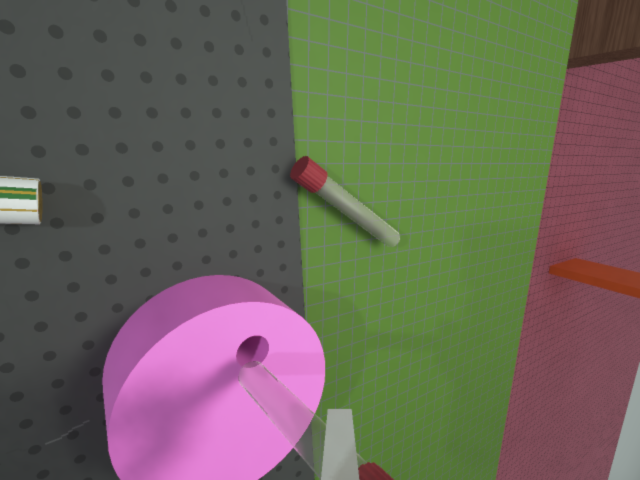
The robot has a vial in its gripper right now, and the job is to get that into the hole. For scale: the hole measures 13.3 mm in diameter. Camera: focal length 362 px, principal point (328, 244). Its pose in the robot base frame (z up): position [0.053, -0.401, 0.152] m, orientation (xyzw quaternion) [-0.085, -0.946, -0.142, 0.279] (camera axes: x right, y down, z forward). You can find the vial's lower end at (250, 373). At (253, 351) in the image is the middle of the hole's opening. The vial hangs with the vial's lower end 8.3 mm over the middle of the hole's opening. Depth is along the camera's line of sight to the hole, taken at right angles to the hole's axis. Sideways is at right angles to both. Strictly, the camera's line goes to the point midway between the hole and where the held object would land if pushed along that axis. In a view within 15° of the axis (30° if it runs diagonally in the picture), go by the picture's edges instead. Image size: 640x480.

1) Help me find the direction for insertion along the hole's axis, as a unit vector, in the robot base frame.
[0.00, 0.00, -1.00]
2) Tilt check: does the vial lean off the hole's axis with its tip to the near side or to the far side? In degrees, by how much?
Far side, 4.2°
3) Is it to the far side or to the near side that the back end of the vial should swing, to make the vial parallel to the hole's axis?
Far side
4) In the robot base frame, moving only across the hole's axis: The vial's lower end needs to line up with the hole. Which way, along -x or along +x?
-x
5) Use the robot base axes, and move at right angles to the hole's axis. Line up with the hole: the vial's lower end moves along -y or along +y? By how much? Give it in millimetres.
-y, 2.4 mm
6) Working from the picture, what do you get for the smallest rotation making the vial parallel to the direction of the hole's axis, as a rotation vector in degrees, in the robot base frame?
[-5, 2, 0]
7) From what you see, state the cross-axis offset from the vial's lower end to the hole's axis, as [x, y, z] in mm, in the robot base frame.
[-4.7, -2.4, 0.0]
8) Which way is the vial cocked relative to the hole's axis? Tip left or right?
Left
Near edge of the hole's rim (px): (244, 340)
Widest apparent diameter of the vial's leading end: 27 px
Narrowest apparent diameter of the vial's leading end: 20 px
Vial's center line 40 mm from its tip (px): (309, 435)
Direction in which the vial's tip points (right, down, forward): [-0.57, -0.13, 0.81]
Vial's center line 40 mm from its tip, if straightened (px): (307, 449)
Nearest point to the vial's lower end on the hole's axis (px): (261, 362)
